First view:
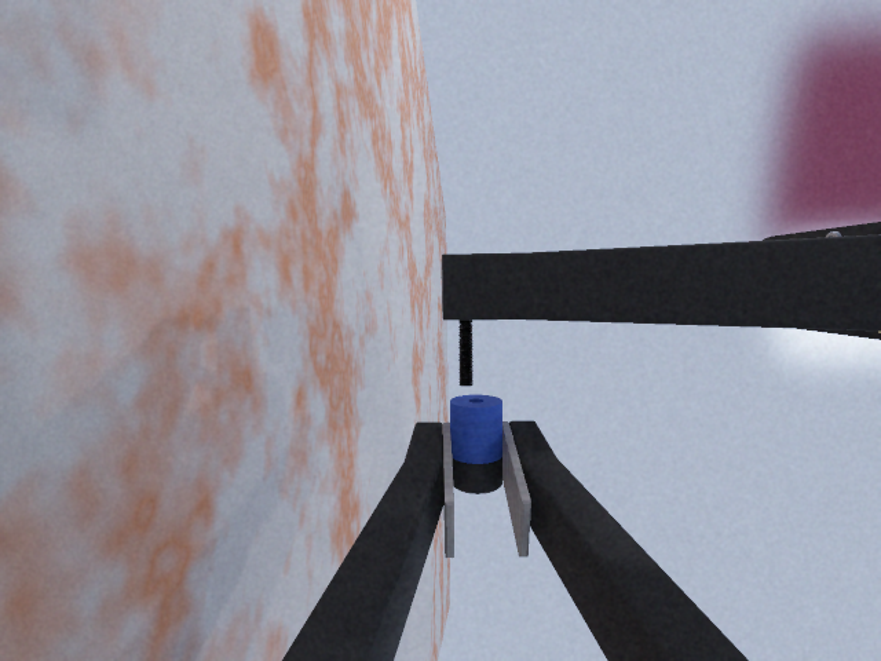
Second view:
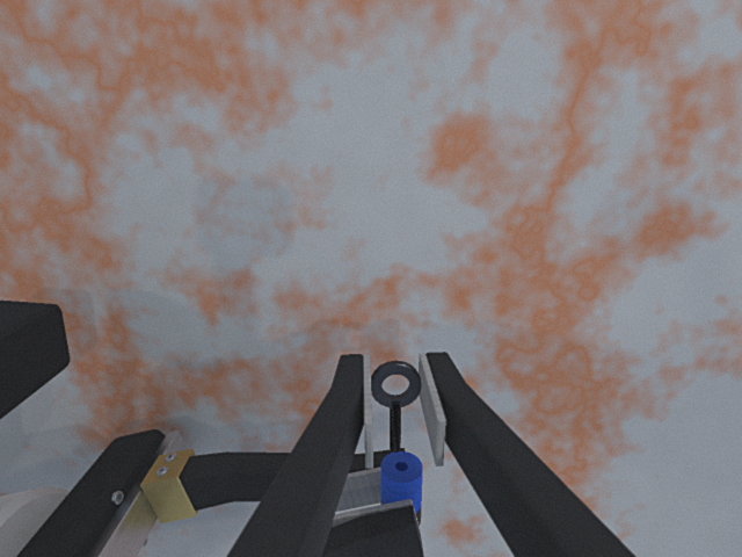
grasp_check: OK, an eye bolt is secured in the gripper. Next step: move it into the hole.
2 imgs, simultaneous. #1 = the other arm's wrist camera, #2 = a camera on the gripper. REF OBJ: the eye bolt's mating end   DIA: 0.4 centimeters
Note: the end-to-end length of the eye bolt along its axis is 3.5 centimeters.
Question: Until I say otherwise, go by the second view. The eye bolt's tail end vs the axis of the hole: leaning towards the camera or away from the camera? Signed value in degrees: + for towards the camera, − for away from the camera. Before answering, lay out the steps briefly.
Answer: Leading end at (395, 449)
30 mm back along its center line: (395, 374)
If it were straight, that would be at (395, 374)
The difference has a component of 0.0 px towards the camera
At about 1.66 px/mm, that's 0.0 / 1.66 = 0.0 mm
Its tail end leans asin(0.0 / 30) = 0° that way
=> 0

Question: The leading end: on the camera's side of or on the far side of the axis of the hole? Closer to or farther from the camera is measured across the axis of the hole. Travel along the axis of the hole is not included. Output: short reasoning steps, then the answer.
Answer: The second view: leading end at (395, 449), hole at (401, 466)
The first view: leading end at (466, 385), hole at (476, 400)
Let g be the gap along the axis, d the offset away from the second view's camera, and s the offset to the right in the second view
s ≈ -2.4 mm
In the second view it looks 5.4 mm out along the axis: 0.73 g + 0.69 d + 0.01 s = 5.4
In the first view it looks -2.7 mm across the axis (right is positive): -1.0 d + 0.02 s = -2.7
Solving: g = 4.9 mm, d = 2.7 mm
=> Far side

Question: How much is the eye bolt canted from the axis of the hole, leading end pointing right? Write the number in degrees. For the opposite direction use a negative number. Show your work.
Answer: Leading end at (395, 449)
30 mm back along its center line: (395, 374)
If it were straight, that would be at (395, 374)
The difference has a component of 0.0 px left
At about 3.05 px/mm, that's 0.0 / 3.05 = 0.0 mm
Its tail end leans asin(0.0 / 30) = 0° that way
=> 0
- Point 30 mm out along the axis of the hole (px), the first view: (475, 292)
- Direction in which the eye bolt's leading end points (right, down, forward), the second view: [0.01, 0.95, 0.32]
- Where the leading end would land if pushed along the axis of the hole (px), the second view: (395, 460)
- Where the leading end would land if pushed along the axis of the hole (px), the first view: (466, 402)

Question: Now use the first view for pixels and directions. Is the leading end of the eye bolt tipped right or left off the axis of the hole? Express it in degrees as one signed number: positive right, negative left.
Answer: 0
